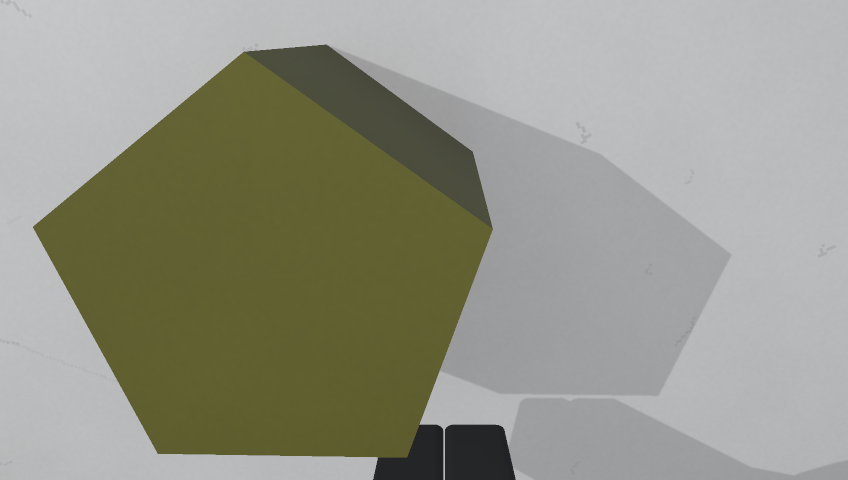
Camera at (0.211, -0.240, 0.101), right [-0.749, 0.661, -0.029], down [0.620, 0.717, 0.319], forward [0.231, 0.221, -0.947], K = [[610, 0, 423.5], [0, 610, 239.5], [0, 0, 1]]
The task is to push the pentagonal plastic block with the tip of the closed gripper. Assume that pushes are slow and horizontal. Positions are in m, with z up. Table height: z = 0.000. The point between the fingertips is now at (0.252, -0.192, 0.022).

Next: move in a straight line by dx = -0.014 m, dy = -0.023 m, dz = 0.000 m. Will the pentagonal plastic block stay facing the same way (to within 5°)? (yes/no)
no

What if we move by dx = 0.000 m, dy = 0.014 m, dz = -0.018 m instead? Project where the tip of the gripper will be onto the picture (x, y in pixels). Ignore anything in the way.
(493, 449)

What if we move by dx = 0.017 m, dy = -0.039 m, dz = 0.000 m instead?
(187, 356)

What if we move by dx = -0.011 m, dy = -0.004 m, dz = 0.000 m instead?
(481, 410)
